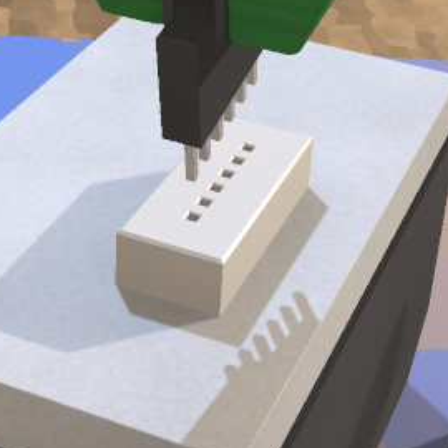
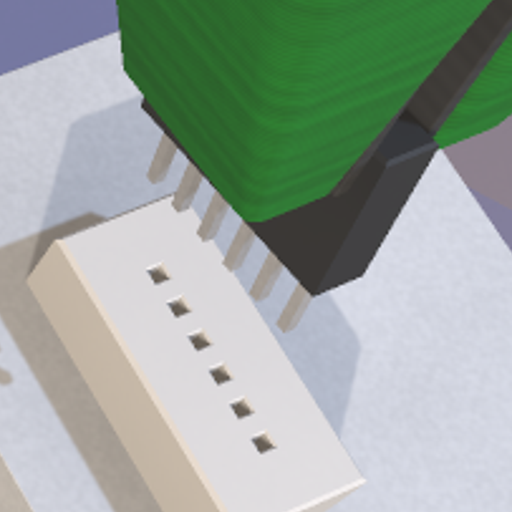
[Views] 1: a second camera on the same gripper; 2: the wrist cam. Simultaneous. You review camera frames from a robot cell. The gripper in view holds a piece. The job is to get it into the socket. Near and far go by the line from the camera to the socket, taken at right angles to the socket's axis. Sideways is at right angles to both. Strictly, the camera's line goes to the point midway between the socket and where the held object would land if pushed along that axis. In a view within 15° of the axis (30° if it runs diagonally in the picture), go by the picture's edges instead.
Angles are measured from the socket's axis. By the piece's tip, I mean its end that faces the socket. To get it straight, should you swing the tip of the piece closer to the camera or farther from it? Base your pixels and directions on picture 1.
closer
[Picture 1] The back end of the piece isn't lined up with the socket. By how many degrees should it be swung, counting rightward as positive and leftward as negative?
+4°
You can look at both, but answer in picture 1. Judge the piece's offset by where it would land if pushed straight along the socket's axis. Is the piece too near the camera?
Yes
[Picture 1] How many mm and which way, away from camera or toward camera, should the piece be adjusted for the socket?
5.5 mm away from the camera.
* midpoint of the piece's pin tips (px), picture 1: (223, 127)
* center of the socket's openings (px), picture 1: (221, 180)
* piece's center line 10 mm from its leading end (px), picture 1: (221, 60)
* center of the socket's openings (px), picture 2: (210, 356)
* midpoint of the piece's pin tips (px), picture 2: (218, 250)
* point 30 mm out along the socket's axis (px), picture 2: (404, 161)
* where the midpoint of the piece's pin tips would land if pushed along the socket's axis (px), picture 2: (162, 313)
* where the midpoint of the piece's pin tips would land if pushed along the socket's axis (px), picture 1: (218, 205)
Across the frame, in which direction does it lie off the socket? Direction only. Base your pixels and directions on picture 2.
left
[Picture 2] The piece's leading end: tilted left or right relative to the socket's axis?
right
